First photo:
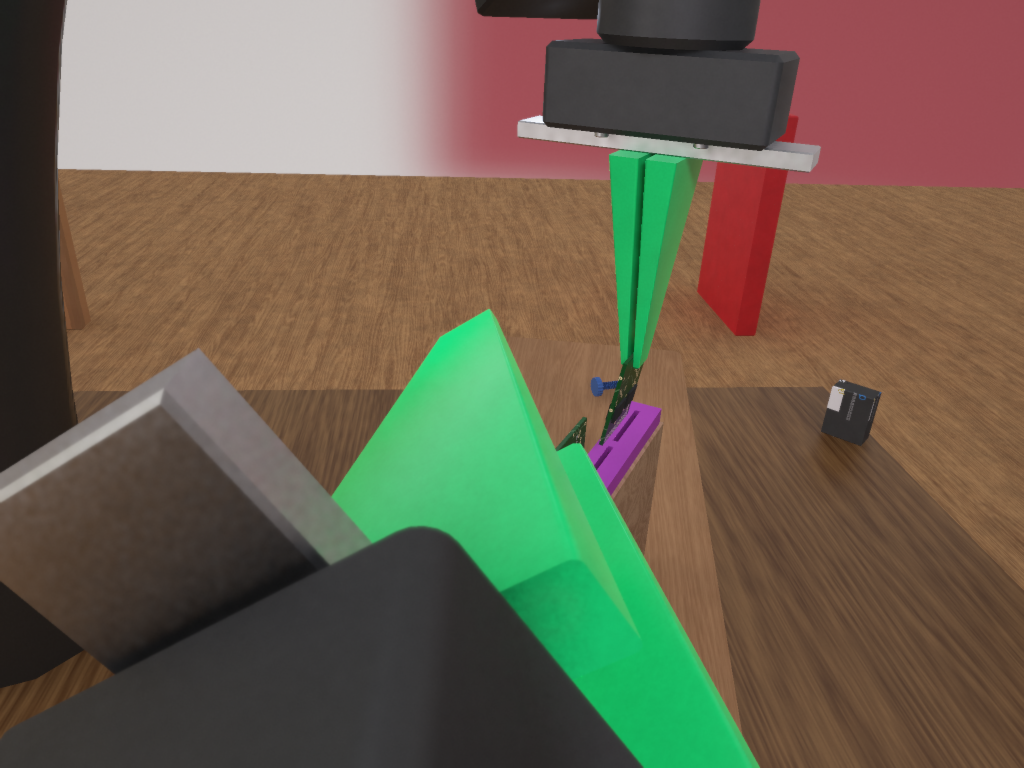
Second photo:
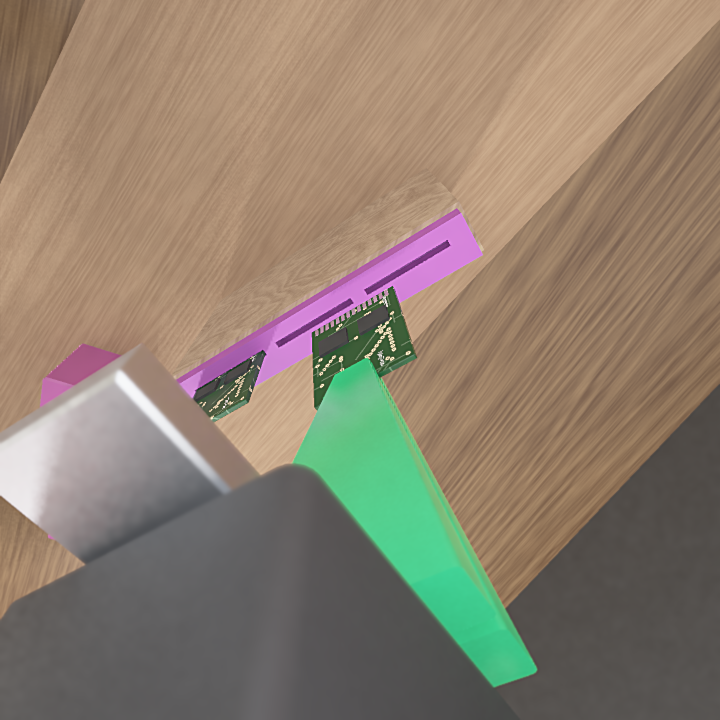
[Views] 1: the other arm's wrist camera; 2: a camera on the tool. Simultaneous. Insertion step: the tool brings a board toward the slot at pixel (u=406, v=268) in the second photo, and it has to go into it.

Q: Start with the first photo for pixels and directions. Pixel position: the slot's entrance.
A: [626, 425]
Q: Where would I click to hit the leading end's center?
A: [613, 428]
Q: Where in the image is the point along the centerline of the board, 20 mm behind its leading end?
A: [625, 389]
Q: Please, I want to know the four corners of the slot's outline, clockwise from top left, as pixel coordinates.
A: [635, 409], [640, 411], [617, 441], [612, 440]
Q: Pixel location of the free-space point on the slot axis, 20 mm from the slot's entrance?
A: [631, 385]
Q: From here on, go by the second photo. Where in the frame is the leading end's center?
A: [352, 311]
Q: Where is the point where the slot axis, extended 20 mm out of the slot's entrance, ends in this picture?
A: [412, 288]
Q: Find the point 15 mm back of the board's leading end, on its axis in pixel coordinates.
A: [356, 335]
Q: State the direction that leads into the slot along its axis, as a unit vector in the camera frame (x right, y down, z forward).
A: [0.00, -0.47, 0.88]
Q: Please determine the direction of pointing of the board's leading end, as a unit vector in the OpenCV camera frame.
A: [-0.09, -0.58, 0.81]
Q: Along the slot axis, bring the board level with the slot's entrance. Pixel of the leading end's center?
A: [352, 301]
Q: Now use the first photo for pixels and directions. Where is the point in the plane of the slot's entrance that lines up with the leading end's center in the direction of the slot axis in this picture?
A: [611, 446]
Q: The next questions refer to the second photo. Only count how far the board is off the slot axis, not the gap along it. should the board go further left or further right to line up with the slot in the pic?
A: further right
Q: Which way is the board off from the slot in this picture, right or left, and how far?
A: Left, 19.2 mm
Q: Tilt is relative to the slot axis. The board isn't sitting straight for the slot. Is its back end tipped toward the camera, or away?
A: Away
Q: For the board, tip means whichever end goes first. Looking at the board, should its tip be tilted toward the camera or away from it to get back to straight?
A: away
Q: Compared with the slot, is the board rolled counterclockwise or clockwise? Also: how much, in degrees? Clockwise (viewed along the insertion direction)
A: 1° clockwise
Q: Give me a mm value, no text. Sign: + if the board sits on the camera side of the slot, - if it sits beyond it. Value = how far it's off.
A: -8.9
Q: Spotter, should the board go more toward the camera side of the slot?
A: Yes
